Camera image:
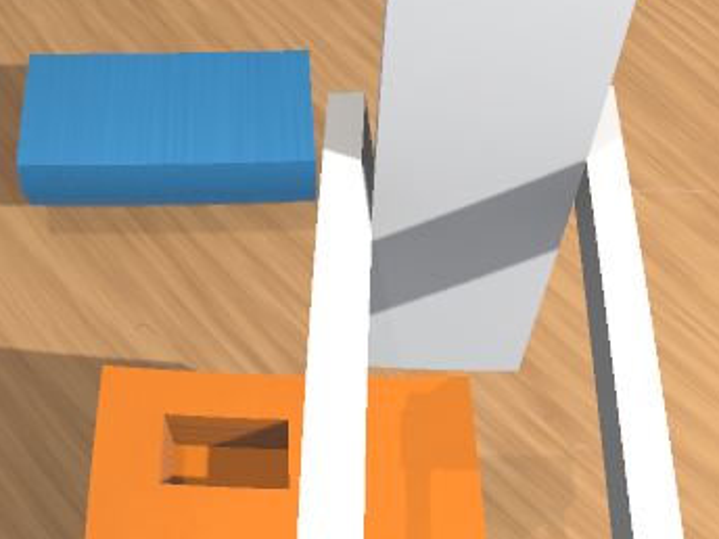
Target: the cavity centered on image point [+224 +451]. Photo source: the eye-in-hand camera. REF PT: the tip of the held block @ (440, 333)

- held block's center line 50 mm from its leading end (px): (487, 74)
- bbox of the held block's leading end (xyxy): [362, 294, 517, 371]
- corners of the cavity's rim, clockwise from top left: (163, 413), (288, 419), (289, 489), (159, 483)
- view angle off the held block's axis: 29°
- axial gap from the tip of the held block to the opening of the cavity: 51.2 mm
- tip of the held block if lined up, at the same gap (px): (193, 313)
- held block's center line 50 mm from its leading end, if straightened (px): (494, 79)
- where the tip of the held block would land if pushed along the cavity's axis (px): (411, 465)
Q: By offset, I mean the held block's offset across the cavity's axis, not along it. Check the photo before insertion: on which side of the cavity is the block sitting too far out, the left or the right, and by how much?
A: The right, 32.1 mm
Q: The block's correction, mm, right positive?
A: -32.1 mm
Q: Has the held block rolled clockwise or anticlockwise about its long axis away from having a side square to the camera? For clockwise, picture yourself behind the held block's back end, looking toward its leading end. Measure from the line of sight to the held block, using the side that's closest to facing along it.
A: anticlockwise
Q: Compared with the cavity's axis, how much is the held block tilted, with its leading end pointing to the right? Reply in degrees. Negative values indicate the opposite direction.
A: 1
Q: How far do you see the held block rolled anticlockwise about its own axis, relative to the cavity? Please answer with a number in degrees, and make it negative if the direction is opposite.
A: -3
